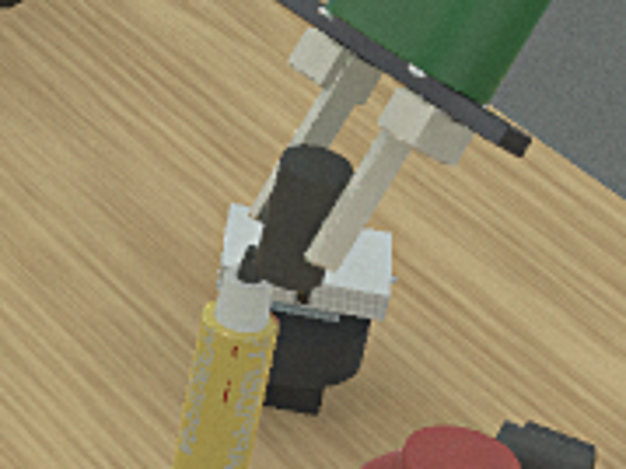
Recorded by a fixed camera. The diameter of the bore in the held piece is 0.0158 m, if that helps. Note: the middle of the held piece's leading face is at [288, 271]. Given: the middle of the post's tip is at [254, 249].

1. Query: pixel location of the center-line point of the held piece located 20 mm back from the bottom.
[305, 207]

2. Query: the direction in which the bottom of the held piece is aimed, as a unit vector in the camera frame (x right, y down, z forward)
[-0.20, 0.85, 0.49]

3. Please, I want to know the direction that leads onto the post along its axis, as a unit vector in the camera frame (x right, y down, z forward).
[-0.16, 0.87, 0.46]

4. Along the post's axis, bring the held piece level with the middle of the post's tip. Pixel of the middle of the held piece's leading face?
[287, 278]

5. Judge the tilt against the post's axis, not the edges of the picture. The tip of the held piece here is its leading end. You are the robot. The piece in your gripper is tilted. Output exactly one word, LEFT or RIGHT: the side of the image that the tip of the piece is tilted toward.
LEFT

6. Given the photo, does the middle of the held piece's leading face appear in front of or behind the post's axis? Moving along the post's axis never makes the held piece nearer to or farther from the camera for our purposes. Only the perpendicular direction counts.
In front

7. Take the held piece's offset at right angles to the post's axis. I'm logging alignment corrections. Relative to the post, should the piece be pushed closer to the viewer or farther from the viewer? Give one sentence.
It should be pushed farther from the viewer.
